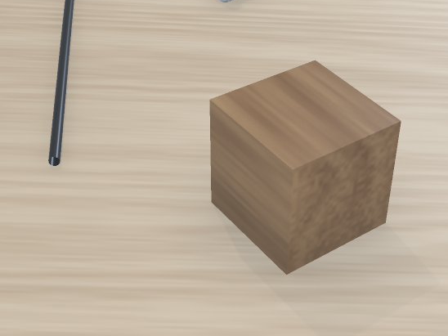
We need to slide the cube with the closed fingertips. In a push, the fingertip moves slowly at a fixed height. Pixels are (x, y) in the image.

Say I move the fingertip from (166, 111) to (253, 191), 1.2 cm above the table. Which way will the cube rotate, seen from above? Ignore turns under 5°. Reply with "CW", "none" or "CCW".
CCW
